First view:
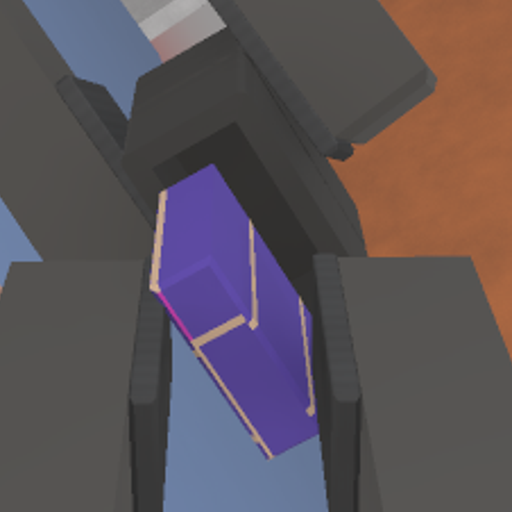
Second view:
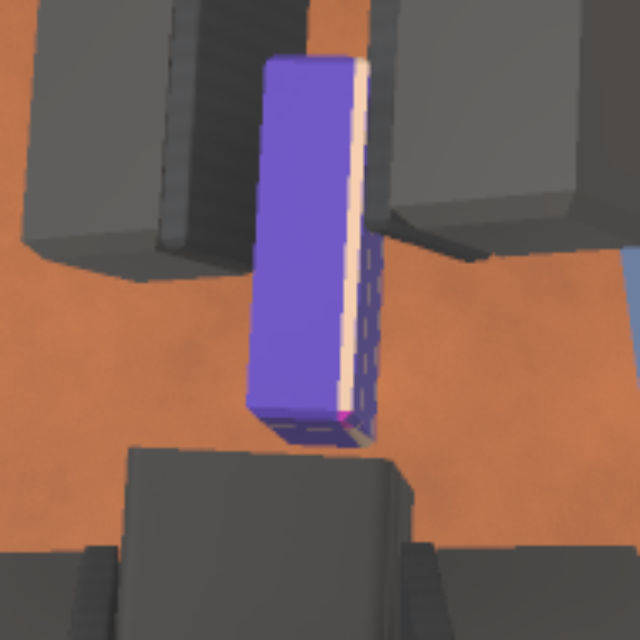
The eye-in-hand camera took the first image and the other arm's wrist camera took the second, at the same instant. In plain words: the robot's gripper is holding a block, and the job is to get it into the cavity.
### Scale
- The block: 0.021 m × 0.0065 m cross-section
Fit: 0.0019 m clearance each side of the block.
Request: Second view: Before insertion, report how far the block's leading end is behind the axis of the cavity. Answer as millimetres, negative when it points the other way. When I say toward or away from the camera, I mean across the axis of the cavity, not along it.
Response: 0
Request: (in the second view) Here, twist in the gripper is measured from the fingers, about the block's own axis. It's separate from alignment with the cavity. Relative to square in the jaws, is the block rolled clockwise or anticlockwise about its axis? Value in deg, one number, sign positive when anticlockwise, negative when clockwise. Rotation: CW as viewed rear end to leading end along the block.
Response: 30
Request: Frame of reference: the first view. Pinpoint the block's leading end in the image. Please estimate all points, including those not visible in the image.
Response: (237, 254)
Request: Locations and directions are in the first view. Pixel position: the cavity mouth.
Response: (253, 237)
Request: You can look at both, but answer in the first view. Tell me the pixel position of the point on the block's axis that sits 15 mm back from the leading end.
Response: (239, 322)
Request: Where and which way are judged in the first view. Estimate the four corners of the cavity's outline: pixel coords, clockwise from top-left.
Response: (151, 168), (235, 120), (350, 303), (269, 345)
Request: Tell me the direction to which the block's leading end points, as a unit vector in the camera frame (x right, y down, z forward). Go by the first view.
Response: [0.00, -0.35, 0.94]
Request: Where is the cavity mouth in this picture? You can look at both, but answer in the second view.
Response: (284, 471)
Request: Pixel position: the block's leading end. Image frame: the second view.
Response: (314, 433)
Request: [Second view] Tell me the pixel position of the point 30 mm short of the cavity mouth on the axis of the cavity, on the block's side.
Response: (308, 29)
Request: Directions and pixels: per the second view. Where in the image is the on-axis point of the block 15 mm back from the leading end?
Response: (326, 209)
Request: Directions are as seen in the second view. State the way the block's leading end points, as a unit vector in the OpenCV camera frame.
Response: [-0.06, 0.99, -0.15]
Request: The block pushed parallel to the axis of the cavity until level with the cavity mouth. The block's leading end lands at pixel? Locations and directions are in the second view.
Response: (312, 472)
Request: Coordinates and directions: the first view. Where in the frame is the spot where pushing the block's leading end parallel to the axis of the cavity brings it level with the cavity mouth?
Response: (237, 244)
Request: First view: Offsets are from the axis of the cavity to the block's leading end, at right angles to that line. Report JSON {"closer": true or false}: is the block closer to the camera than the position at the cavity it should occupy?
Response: {"closer": false}
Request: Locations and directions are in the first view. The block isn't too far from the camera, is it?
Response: Yes, it is.
